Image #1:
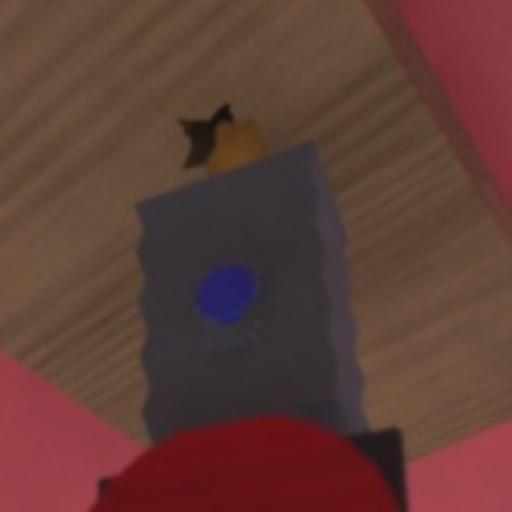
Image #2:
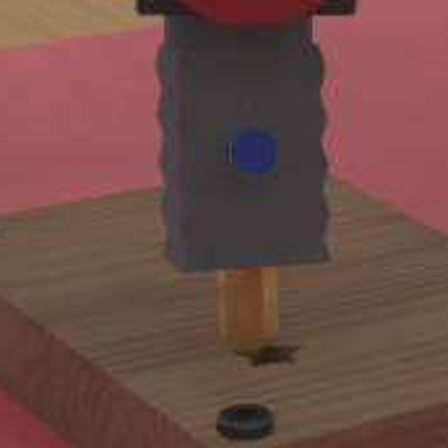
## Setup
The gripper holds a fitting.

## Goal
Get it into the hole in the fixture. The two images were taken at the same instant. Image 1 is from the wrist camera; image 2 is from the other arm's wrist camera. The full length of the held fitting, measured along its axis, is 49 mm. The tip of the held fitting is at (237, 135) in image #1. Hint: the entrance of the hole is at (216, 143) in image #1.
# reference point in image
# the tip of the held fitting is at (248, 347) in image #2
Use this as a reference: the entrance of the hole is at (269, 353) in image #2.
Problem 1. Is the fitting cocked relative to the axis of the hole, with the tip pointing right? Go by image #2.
Yes

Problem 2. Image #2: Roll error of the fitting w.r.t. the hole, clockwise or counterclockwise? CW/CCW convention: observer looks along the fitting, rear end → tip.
Clockwise

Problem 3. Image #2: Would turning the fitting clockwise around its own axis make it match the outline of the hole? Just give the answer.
No

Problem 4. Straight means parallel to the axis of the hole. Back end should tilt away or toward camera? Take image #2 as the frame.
toward

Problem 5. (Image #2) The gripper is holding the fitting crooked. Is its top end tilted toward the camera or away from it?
away

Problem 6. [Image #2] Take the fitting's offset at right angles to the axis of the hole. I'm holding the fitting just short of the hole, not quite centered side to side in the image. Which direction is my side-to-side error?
Leftward.

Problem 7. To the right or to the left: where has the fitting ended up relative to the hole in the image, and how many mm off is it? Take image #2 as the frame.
To the left, 2.3 mm

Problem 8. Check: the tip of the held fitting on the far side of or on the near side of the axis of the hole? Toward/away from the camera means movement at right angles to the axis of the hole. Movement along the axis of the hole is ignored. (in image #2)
Near side

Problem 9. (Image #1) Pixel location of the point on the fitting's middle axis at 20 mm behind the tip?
(251, 307)

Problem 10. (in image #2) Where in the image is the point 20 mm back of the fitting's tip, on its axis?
(242, 172)

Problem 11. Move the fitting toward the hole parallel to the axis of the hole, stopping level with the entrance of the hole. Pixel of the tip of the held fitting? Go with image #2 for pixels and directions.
(248, 358)

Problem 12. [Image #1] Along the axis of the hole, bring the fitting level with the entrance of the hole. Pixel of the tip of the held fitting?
(237, 127)

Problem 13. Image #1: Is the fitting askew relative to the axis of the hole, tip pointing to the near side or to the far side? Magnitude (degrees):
10 deg to the near side

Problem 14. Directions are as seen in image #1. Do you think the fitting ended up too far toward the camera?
Yes
